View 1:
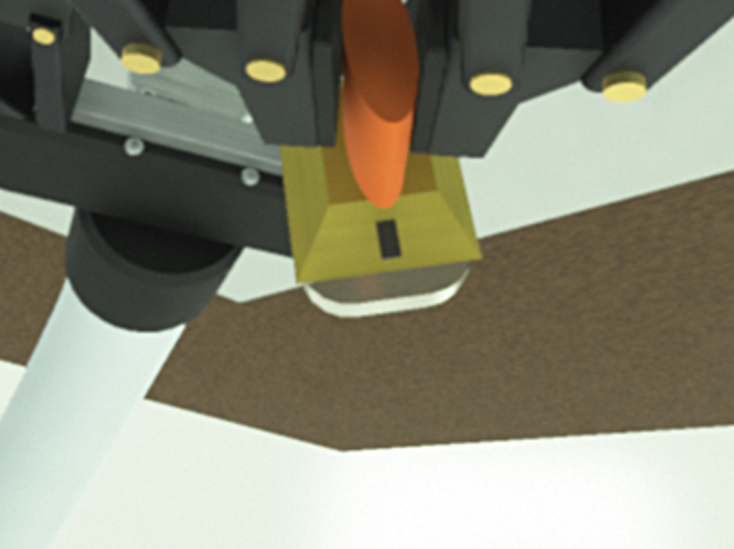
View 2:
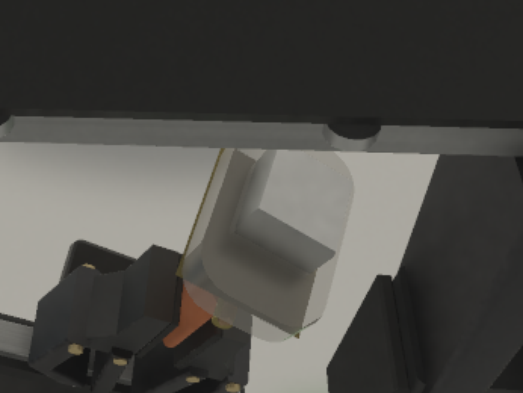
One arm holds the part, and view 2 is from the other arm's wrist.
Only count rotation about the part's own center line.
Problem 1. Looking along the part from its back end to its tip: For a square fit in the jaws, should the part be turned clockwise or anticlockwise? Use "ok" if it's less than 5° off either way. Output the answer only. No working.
Clockwise
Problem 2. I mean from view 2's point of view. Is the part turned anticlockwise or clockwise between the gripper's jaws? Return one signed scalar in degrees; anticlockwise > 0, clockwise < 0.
-12
